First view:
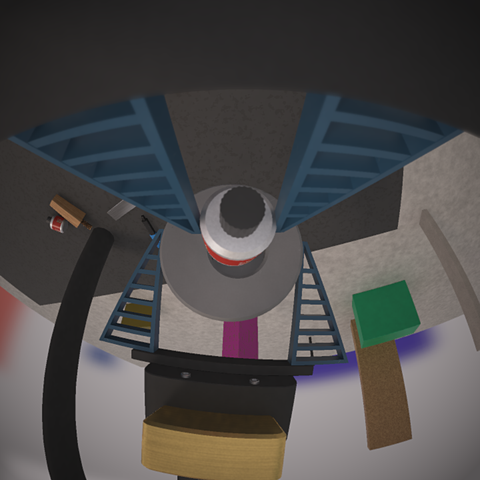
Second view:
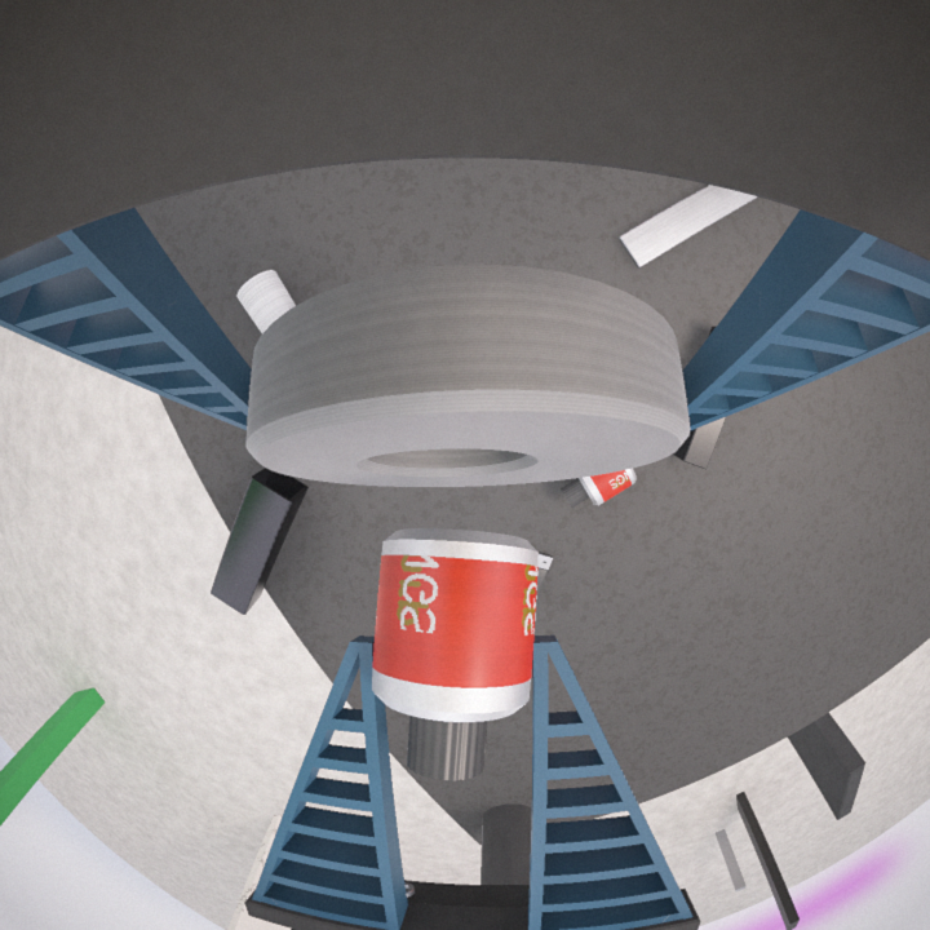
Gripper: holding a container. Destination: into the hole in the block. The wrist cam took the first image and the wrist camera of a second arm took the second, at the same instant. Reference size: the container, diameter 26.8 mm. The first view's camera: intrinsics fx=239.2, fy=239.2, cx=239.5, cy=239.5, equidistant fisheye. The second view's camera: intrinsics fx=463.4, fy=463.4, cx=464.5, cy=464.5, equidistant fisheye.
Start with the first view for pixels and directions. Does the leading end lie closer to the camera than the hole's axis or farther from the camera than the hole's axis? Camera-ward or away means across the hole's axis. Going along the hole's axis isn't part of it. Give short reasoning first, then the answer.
The first view: leading end at (233, 237), hole at (237, 247)
The second view: leading end at (461, 538), hole at (447, 465)
Let g be the gap along the axis, d the offset away from the first view's camera, and s the offset to the right in the first view
s ≈ -1.9 mm
In the first view it looks 4.9 mm out along the axis: 0.29 g + 0.96 d + 0.03 s = 4.9
In the second view it looks 12.6 mm out along the axis: 0.99 g + 0.15 d + 0.02 s = 12.6
Solving: g = 12.6 mm, d = 1.4 mm
Final answer: farther
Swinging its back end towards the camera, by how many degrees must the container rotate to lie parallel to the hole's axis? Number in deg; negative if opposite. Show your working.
Leading end at (233, 237)
30 mm back along its center line: (239, 218)
If it were straight, that would be at (231, 207)
The difference has a component of 10.5 px closer to the camera
At about 2.69 px/mm, that's 10.5 / 2.69 = 3.9 mm
Its back end leans asin(3.9 / 30) = 7° that way, so its leading end points farther from the camera
Final answer: -7
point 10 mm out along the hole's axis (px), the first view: (237, 241)
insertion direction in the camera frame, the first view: [0.00, 0.32, 0.95]
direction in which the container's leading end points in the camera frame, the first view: [-0.09, 0.20, 0.98]
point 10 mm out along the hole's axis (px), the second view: (448, 523)
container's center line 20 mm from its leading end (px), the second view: (453, 653)
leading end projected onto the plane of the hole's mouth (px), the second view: (459, 466)
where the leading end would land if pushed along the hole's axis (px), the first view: (234, 245)
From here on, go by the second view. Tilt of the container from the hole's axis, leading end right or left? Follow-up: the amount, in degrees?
6° right
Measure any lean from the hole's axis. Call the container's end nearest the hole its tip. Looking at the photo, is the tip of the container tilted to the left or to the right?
To the right.
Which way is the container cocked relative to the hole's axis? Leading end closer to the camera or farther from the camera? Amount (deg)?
7° farther
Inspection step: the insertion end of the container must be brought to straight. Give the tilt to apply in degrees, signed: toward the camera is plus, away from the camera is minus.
7°
